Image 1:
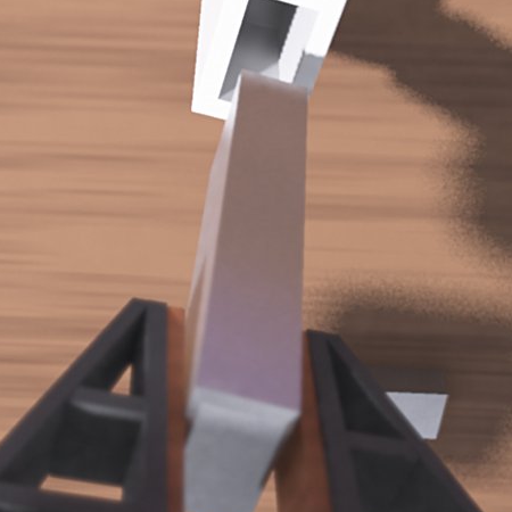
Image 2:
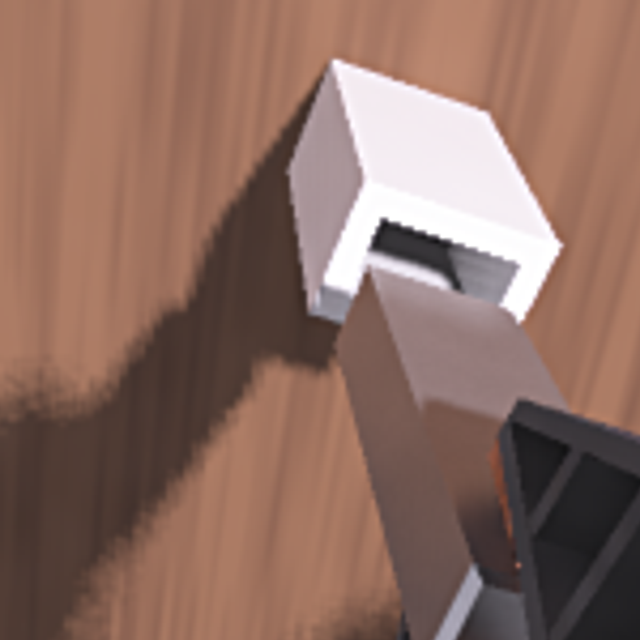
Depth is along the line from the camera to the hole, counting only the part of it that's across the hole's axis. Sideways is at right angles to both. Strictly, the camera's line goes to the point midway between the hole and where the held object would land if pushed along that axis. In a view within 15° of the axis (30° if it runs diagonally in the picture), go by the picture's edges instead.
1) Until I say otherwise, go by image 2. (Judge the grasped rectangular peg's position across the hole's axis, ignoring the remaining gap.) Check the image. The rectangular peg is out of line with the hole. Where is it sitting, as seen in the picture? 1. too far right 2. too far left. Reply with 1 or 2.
2
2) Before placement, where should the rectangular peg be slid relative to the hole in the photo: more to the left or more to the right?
It should be slid more to the right.
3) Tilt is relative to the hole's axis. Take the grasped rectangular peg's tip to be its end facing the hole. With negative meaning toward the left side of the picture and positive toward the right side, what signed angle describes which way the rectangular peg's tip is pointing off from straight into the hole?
-2°
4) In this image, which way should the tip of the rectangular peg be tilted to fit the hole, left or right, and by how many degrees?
Right, 2 degrees
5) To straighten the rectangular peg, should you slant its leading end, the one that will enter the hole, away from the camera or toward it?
toward
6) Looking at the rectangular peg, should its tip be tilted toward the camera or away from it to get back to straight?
toward
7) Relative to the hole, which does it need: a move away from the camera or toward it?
away
